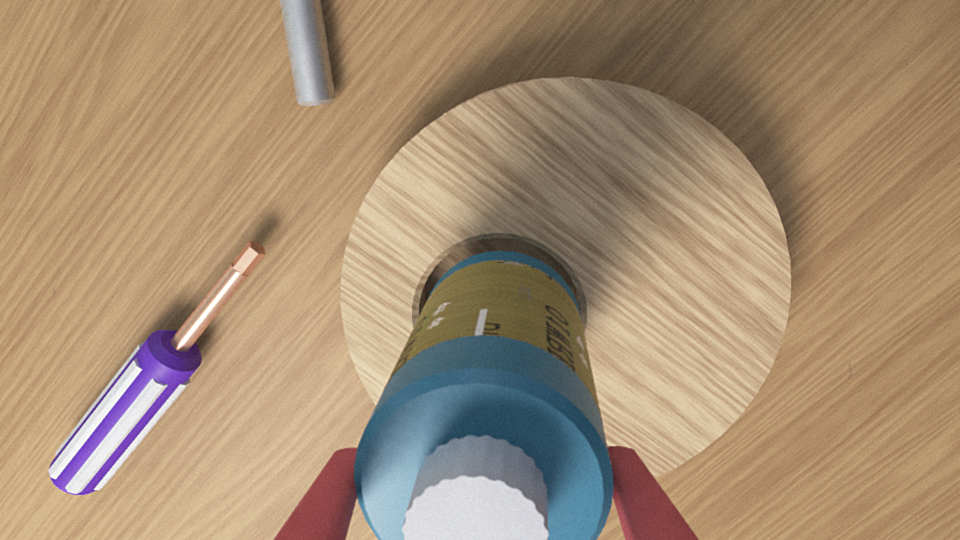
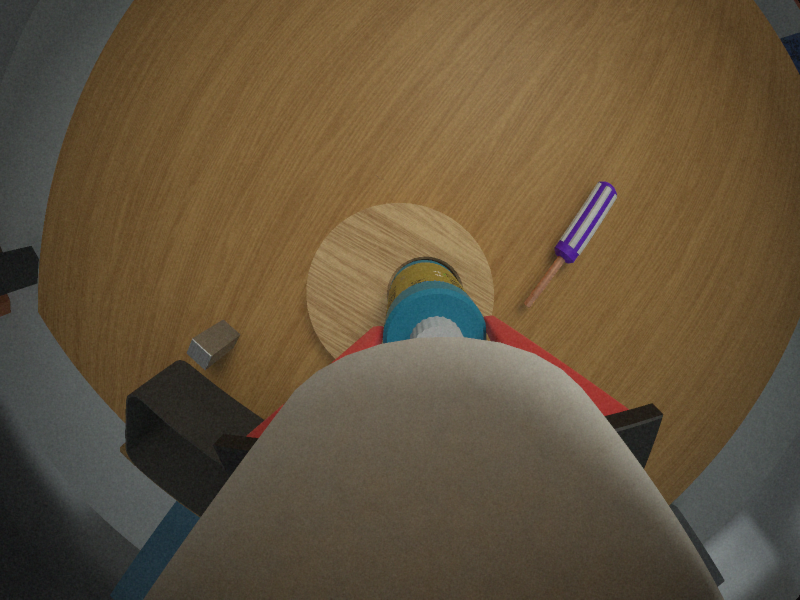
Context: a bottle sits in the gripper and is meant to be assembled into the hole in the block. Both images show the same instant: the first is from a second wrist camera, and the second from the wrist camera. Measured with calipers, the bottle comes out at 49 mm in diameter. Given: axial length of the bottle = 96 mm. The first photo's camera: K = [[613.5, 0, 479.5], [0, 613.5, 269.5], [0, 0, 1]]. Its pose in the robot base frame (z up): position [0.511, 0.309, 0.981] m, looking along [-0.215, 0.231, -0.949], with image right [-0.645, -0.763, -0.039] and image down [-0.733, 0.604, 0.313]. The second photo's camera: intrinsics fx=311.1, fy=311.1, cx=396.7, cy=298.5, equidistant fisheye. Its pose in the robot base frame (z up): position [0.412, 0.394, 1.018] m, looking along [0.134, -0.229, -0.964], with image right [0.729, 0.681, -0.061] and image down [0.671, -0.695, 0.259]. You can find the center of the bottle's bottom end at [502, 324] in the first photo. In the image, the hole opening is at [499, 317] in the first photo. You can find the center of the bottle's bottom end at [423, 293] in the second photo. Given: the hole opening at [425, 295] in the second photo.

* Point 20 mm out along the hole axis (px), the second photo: [426, 302]
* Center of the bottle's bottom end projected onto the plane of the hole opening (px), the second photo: [423, 293]
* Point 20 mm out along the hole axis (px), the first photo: [498, 344]
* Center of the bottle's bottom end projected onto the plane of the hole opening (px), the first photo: [502, 322]
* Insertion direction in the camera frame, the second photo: [0.06, -0.26, 0.96]
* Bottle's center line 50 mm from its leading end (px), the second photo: [429, 316]
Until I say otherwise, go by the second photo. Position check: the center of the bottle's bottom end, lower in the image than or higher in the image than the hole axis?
Higher
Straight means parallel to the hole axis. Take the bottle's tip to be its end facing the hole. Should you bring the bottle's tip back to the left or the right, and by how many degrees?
The right, 3°
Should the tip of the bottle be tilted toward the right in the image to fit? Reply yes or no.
yes
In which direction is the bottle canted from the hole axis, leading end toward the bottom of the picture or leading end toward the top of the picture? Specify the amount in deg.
Up, 1 deg
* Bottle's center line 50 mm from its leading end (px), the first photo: [492, 402]
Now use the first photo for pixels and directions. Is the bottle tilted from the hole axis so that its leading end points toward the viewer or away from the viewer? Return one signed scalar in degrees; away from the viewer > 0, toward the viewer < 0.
1
